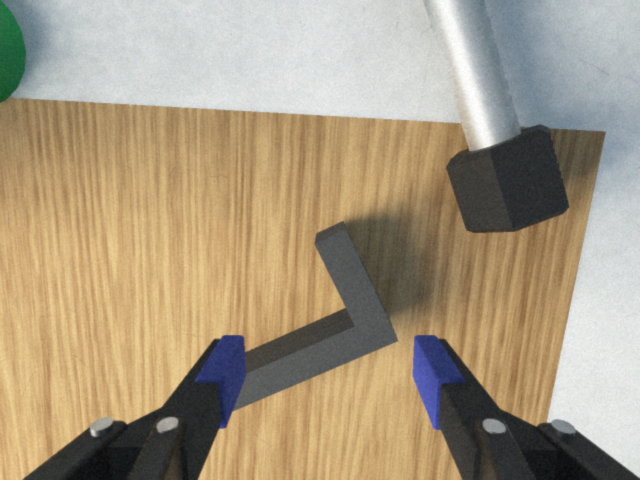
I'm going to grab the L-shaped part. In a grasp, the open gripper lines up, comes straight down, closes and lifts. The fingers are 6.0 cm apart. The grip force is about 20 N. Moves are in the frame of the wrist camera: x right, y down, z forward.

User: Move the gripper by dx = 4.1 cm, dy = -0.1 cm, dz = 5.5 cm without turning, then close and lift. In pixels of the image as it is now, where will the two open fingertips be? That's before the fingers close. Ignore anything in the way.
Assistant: (347, 320) and (466, 320)

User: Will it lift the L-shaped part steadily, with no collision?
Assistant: No

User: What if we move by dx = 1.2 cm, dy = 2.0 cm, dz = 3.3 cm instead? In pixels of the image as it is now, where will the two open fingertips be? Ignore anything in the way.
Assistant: (286, 377) and (420, 377)

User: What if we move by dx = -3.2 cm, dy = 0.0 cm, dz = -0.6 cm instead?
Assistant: (148, 361) and (322, 361)

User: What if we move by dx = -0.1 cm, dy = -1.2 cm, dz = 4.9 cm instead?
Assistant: (264, 300) and (386, 300)

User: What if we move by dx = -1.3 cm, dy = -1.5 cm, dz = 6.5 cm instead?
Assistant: (245, 290) and (357, 290)
